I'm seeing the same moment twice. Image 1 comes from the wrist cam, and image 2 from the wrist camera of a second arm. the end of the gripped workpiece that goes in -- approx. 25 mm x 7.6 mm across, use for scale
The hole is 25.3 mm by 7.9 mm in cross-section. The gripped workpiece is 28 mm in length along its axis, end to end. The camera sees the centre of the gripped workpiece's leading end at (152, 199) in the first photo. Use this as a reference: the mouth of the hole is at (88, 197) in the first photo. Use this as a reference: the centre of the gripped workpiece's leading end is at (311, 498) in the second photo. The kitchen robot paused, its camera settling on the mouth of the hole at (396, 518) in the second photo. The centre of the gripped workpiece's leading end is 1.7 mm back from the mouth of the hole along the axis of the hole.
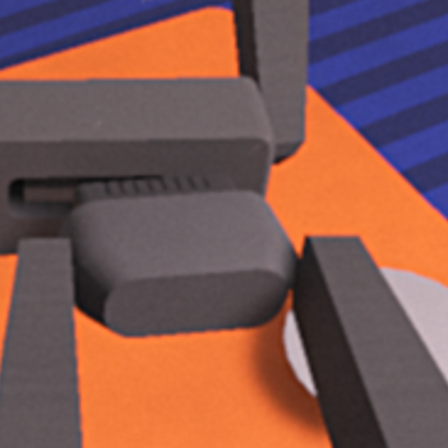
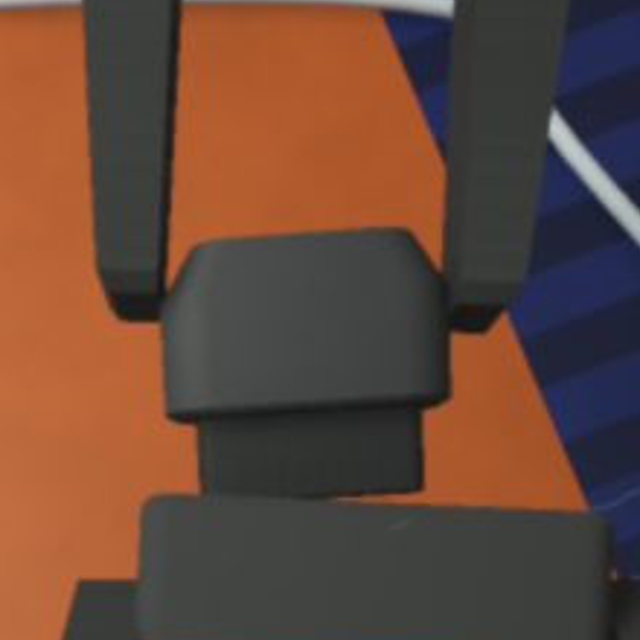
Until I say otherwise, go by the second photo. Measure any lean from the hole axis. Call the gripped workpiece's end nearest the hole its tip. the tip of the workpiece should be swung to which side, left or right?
left

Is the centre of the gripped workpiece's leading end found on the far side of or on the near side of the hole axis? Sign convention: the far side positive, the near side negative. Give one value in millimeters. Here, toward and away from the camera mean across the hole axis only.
-1.5

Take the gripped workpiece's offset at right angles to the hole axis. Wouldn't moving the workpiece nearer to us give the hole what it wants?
No

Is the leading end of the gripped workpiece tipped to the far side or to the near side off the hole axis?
Far side

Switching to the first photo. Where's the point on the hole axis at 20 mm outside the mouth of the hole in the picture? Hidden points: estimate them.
(96, 281)

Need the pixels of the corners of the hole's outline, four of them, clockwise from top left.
(7, 177), (171, 175), (167, 216), (8, 218)

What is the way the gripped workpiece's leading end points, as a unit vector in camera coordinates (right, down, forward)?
[-0.12, -0.60, 0.79]

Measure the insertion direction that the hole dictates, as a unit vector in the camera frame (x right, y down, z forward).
[-0.01, -0.69, 0.72]

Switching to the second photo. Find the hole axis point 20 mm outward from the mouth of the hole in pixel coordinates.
(405, 342)

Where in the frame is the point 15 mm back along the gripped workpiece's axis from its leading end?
(305, 363)

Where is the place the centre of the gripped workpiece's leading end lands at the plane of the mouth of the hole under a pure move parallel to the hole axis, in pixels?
(310, 513)

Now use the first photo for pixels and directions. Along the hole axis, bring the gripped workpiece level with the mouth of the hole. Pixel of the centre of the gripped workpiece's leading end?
(151, 193)
